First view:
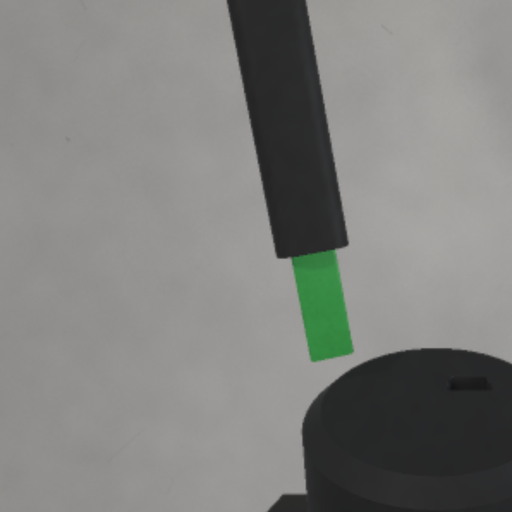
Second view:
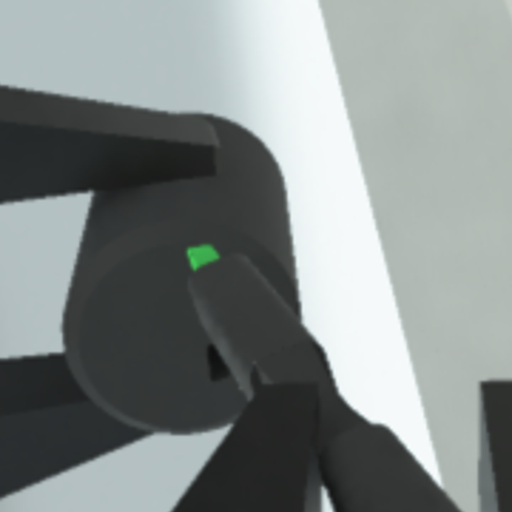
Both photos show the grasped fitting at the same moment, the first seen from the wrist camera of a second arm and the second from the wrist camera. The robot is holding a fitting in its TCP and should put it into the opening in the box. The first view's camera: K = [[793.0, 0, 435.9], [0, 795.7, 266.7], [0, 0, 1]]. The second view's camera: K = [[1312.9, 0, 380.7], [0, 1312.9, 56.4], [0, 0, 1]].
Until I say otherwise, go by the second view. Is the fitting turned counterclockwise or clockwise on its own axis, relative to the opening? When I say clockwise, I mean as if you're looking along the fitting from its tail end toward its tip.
Counterclockwise
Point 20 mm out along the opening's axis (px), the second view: (220, 446)
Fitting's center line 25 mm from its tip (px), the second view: (247, 322)

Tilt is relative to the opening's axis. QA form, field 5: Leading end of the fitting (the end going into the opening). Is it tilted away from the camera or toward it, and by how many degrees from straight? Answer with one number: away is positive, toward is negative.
10°
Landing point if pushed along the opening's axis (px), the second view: (205, 248)
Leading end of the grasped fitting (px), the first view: (331, 355)
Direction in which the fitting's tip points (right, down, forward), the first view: [0.15, 0.97, 0.19]
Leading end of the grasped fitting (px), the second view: (204, 263)
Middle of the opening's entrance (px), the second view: (220, 362)

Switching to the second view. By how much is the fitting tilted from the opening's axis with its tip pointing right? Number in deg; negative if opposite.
-11

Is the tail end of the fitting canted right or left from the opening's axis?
Right
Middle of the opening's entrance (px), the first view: (469, 382)
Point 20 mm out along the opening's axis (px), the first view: (471, 232)

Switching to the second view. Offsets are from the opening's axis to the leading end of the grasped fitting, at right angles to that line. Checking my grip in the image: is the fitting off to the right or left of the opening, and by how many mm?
Left, 2.3 mm
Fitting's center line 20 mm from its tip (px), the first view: (301, 191)

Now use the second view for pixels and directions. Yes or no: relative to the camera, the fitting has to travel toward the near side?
No
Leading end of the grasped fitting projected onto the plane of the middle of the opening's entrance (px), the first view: (333, 387)
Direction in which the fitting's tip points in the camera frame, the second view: [-0.32, -0.11, 0.94]
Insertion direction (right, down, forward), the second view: [-0.12, -0.28, 0.95]

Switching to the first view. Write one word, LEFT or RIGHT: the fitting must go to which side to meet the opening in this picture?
RIGHT

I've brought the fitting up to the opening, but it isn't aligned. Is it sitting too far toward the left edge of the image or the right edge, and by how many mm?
The left edge, 16.9 mm
